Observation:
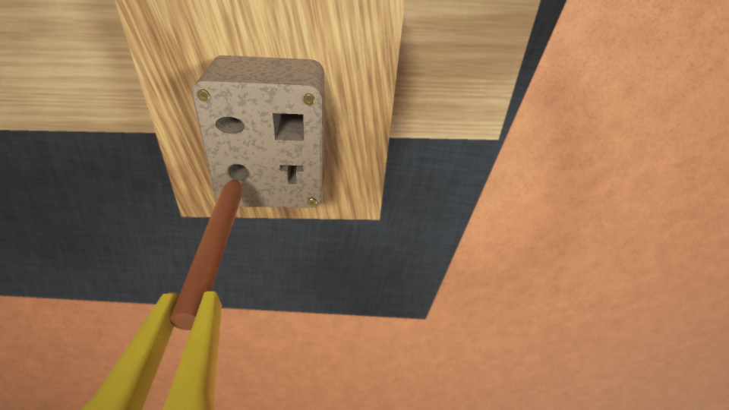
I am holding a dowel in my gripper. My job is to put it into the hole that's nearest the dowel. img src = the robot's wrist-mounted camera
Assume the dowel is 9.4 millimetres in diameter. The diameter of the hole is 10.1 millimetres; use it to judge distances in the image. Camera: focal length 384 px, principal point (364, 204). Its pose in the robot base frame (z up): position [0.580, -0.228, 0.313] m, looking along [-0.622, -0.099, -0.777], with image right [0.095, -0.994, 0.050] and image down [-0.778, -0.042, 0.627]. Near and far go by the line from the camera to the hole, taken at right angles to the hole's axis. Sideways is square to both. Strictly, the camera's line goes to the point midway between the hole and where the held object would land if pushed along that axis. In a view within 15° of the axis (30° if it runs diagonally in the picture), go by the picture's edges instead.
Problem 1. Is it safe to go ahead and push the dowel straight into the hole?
Yes. It's lined up and straight, so slide it straight in.
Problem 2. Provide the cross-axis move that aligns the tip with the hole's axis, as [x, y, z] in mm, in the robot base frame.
[0.1, 0.1, 0.0]
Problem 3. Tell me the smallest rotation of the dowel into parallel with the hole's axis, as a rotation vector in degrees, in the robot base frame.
[0, 0, 0]
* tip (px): (234, 184)
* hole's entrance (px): (238, 173)
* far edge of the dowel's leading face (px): (233, 188)
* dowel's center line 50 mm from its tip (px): (206, 262)
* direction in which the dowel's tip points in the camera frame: [-0.05, -0.63, 0.77]
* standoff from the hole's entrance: 8.7 mm
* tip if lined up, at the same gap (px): (234, 183)
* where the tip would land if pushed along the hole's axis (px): (238, 173)
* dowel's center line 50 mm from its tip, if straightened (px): (206, 262)
